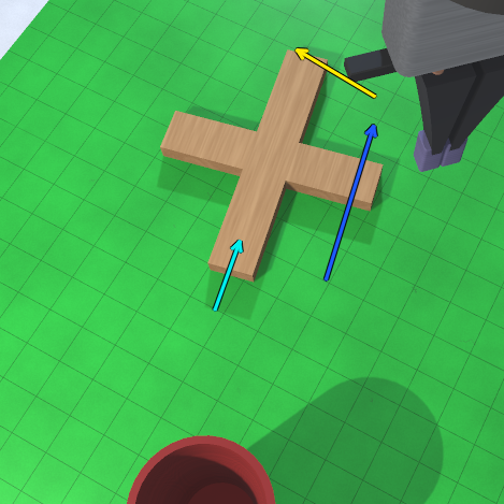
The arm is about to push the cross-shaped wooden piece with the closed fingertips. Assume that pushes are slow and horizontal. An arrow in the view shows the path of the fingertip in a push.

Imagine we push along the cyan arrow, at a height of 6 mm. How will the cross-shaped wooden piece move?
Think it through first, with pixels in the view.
The push goes from (215, 309) to (239, 241).
In the view, it goes mostly up.
The center of mass is at (271, 160).
The push's line passes through the center of mass.
Pushing up, through the center of mass, slides it with almost no turn.
Answer: It slides along with almost no turn.
